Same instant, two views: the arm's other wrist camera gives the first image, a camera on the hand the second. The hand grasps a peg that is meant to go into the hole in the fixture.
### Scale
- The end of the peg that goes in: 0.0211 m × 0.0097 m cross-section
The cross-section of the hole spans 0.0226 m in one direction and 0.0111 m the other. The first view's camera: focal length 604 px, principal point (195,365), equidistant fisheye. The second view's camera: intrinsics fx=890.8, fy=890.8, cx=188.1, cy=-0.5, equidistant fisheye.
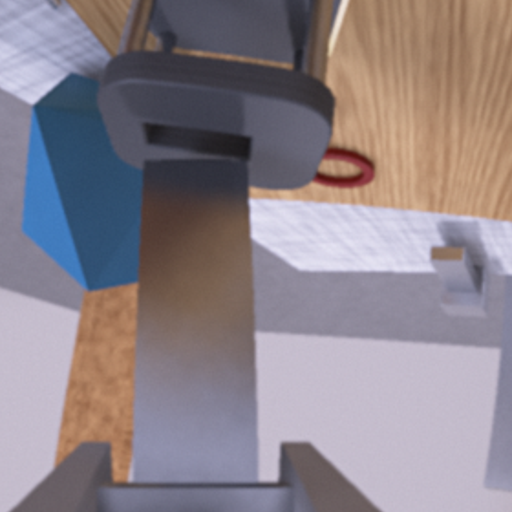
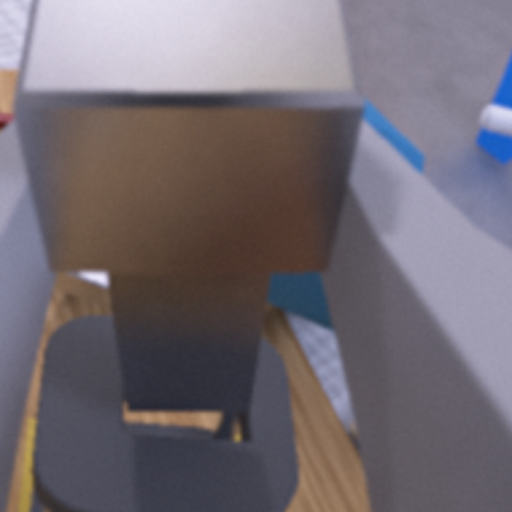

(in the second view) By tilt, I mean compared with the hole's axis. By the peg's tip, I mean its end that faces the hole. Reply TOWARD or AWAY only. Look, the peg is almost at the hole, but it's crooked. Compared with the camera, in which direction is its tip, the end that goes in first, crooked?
AWAY
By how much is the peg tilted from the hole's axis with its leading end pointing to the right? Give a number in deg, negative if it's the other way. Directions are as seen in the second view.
6
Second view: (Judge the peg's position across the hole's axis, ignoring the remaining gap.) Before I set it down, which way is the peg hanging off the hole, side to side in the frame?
Left
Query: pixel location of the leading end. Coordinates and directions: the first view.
(195,170)
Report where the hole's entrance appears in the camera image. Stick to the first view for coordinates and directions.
(197,141)
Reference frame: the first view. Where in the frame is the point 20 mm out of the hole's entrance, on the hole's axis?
(181,228)
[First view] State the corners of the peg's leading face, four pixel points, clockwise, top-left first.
(147,159), (243,159), (241,181), (150,181)
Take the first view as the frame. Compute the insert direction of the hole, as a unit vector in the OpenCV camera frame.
[0.16, -0.98, 0.08]
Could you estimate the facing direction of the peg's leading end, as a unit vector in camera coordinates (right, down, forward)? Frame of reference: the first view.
[0.00, -0.96, 0.29]
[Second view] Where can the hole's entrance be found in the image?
(186,411)
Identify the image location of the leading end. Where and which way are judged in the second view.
(188,389)
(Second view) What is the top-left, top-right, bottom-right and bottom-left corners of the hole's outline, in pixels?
(125,382), (245,391), (249,440), (123,431)
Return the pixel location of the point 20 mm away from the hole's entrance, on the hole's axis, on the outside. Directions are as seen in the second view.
(206,346)
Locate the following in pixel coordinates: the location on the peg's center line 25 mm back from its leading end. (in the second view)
(188,326)
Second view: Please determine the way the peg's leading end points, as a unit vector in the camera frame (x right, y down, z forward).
[0.00, 0.74, 0.67]
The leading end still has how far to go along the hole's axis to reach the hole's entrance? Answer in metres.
0.0067 m
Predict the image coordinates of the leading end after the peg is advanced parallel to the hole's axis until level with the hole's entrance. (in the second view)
(182,409)
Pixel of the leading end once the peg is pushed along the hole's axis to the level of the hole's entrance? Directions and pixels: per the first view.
(200,142)
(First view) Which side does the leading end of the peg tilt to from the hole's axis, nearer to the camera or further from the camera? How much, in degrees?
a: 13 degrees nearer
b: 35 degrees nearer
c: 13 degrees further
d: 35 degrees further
c
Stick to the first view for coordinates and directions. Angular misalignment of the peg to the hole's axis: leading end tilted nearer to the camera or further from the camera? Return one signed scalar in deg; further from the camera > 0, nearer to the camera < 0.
13
